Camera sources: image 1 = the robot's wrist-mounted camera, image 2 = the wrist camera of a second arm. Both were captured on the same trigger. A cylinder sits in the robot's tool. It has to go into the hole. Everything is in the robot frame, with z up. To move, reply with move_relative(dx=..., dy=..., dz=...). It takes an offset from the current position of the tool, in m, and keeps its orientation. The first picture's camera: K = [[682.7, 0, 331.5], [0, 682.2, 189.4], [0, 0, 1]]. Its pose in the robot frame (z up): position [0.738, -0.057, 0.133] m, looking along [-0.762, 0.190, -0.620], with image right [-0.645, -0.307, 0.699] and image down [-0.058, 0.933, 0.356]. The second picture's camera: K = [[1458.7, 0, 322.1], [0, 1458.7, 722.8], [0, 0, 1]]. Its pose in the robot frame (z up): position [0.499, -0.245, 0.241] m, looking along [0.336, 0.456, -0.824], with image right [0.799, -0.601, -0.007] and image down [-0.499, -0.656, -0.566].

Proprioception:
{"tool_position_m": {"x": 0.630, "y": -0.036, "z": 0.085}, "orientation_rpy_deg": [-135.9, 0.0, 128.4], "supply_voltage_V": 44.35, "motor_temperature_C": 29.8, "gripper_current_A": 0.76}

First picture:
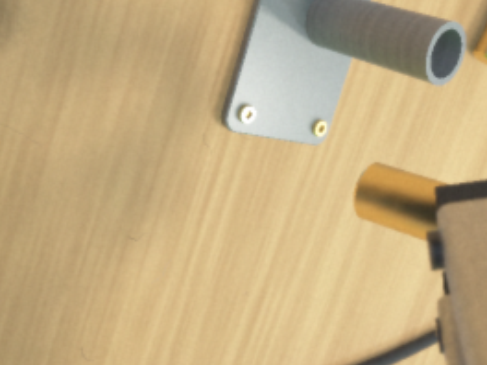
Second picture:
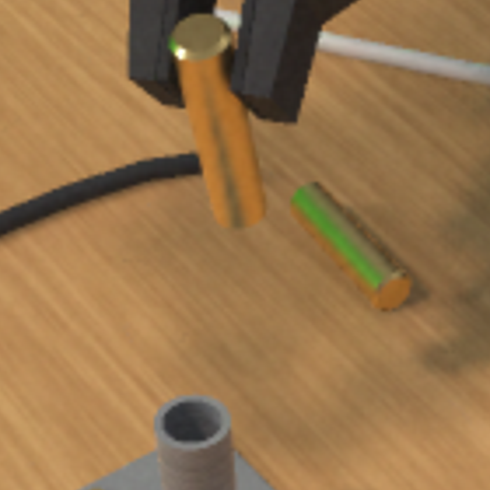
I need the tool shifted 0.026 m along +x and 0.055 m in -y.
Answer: move_relative(dx=0.026, dy=-0.055, dz=0.000)
